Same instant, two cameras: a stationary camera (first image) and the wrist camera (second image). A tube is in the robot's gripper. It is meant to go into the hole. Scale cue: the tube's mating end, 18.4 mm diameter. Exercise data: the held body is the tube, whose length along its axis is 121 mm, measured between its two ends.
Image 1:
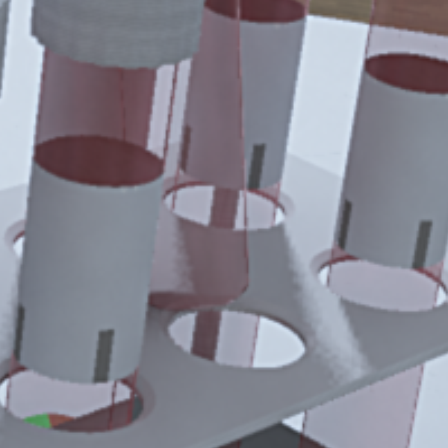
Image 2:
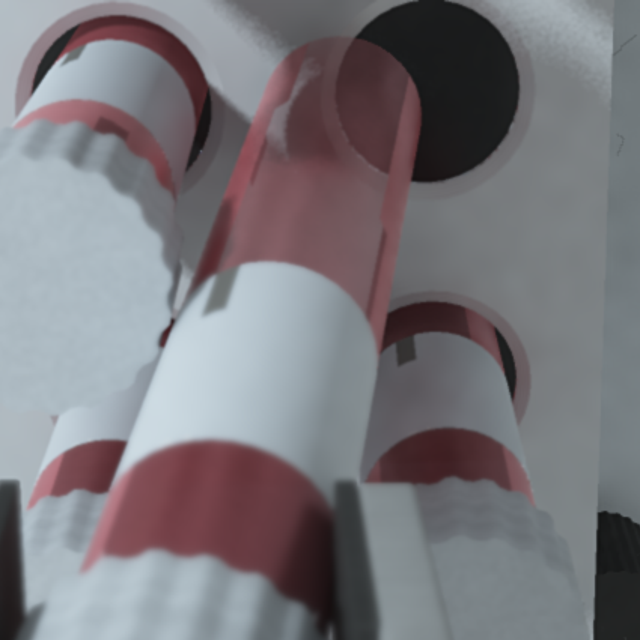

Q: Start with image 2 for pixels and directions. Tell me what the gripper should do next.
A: Tilt the tube's back end 5.8° to the right and 7.9° toward the top of the picture, pivoting on its tip. Move the tube 10 mm to the right and 1 mm toward the top of the picture. Then guide it straight in.
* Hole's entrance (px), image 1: (237, 329)
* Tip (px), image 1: (190, 288)
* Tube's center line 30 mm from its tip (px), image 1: (182, 111)
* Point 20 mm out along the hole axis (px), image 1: (255, 212)
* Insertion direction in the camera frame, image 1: [-0.10, 0.92, 0.39]
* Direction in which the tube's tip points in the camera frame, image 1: [0.07, 0.91, 0.40]
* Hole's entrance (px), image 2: (427, 96)
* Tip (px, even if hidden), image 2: (341, 112)
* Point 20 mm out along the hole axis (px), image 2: (436, 137)
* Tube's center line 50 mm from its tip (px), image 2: (287, 306)
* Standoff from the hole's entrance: 3 mm
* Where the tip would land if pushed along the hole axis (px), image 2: (341, 106)
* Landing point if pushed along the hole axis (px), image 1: (188, 306)
